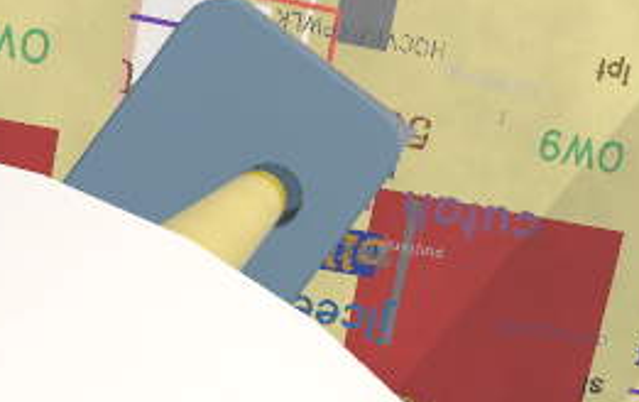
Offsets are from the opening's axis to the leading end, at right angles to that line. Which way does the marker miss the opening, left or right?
left
